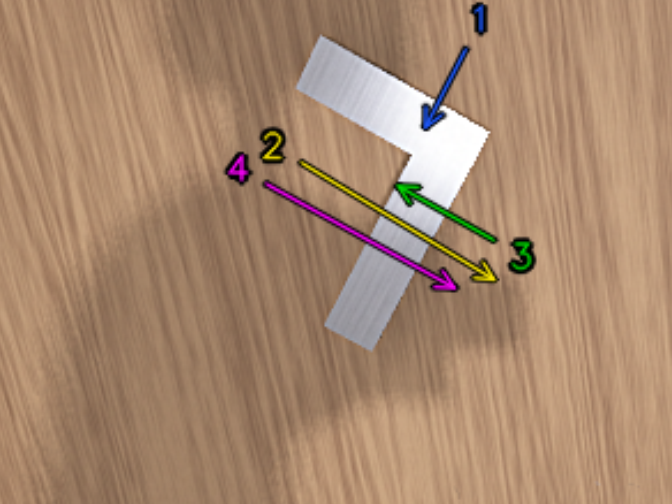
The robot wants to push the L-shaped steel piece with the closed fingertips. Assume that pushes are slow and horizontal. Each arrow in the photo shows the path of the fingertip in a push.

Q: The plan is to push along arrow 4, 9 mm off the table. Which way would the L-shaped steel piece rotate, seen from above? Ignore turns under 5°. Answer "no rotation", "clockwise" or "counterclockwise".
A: counterclockwise

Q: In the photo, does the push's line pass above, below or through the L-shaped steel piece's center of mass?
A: Below it

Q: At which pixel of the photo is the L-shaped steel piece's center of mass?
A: [395, 185]

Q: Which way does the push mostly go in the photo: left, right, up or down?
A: right
